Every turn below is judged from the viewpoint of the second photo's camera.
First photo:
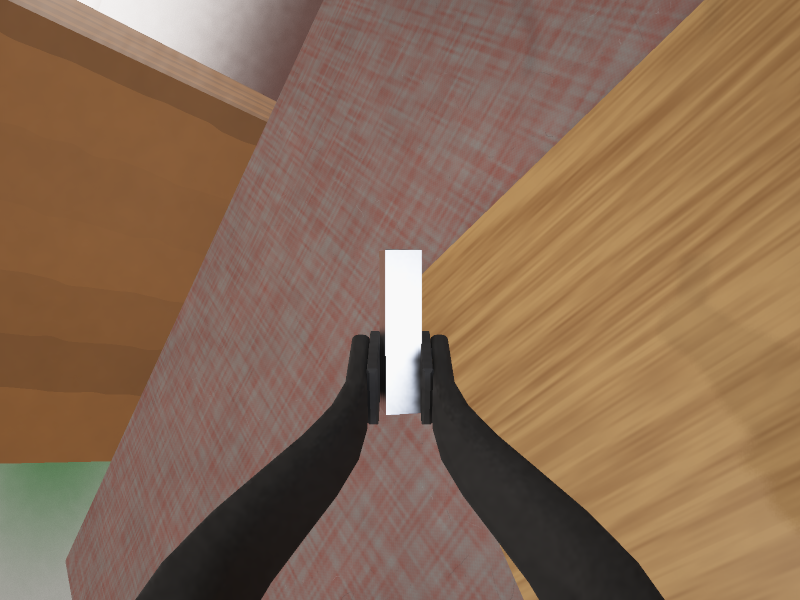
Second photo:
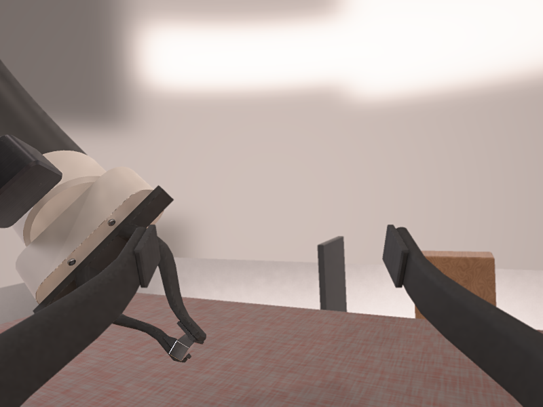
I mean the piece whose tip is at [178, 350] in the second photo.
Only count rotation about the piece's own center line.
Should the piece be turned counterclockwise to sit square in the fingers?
No
